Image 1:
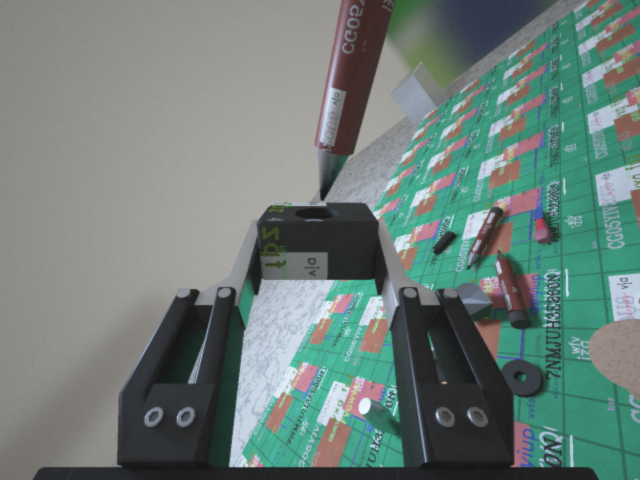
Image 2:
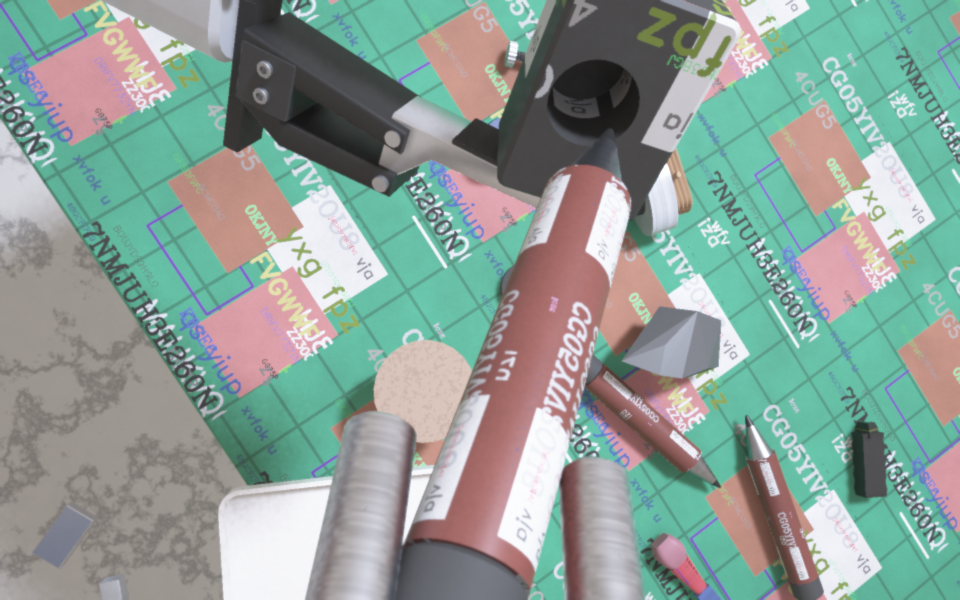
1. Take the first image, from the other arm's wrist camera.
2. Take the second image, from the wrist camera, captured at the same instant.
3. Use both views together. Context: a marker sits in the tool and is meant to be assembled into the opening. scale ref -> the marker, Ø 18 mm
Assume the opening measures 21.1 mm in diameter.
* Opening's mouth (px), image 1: (316, 213)
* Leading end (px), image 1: (322, 200)
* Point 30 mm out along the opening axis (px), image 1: (316, 147)
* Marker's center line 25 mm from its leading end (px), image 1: (333, 149)
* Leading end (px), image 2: (609, 131)
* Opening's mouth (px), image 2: (593, 104)
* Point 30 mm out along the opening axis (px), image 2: (606, 171)
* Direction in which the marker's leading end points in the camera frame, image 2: [0.30, -0.71, 0.64]
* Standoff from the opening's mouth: 5.3 mm
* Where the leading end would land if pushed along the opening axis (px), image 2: (607, 120)
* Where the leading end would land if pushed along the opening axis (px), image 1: (322, 210)
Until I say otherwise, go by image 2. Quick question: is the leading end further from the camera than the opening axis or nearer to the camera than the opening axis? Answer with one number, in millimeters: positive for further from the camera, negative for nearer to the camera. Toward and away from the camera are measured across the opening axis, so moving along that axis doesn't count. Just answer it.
4.9
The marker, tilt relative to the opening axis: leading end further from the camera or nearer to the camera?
Nearer
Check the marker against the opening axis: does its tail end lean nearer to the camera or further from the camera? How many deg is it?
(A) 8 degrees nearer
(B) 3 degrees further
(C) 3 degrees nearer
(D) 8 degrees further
B
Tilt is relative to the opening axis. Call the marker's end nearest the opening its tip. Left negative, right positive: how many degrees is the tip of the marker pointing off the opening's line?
17°
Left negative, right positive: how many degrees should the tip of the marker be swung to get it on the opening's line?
-17°
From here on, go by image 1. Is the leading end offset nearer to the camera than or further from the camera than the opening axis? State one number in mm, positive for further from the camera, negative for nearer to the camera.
4.8
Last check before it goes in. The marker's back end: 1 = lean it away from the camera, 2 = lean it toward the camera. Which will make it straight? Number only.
1
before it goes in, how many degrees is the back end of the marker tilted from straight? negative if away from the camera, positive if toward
+13°
